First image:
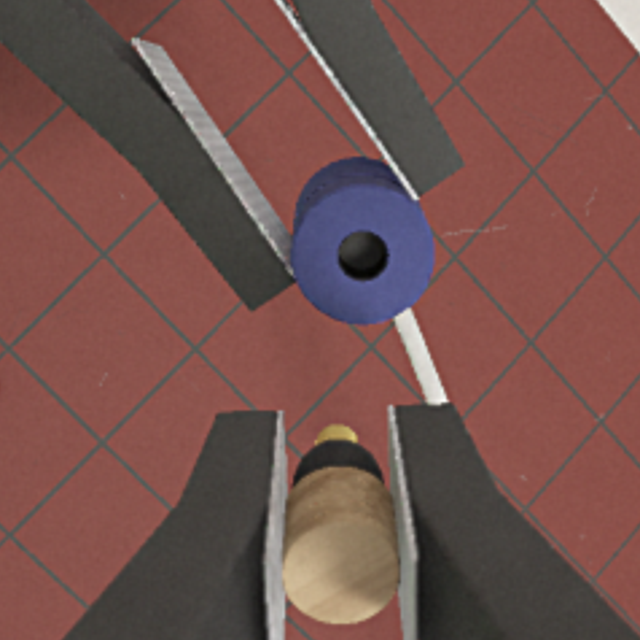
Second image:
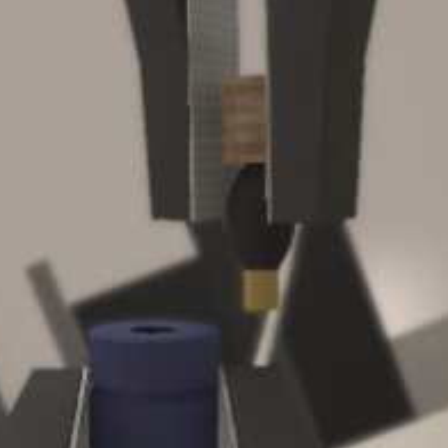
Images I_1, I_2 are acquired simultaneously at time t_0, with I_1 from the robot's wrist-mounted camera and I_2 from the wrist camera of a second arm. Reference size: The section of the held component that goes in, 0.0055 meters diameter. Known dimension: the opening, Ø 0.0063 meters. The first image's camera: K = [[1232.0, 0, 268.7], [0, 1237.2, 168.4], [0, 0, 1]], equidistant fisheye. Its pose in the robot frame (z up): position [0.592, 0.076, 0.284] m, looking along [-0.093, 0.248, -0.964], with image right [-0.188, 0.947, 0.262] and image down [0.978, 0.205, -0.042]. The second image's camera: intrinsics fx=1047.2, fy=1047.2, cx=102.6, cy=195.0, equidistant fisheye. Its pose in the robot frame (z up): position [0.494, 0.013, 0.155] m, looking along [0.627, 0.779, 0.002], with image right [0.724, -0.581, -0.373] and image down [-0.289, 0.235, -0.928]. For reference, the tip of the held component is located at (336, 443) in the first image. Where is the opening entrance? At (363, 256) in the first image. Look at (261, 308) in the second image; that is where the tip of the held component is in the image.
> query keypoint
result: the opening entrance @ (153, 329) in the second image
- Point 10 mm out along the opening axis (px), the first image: (366, 276)
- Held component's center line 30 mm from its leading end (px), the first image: (340, 545)
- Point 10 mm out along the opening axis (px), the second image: (152, 259)
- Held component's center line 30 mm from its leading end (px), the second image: (260, 120)
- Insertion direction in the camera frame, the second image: [0.01, 1.00, 0.03]
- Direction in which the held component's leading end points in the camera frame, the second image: [0.01, 1.00, 0.03]
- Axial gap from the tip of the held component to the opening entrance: 0.2 mm
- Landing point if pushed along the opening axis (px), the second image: (261, 309)
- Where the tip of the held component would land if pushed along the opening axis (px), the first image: (336, 442)

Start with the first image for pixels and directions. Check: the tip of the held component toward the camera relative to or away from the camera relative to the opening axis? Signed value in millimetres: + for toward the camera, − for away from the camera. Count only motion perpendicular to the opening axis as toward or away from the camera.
-25.2

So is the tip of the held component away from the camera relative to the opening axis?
Yes

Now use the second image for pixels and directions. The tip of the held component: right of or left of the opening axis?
Right
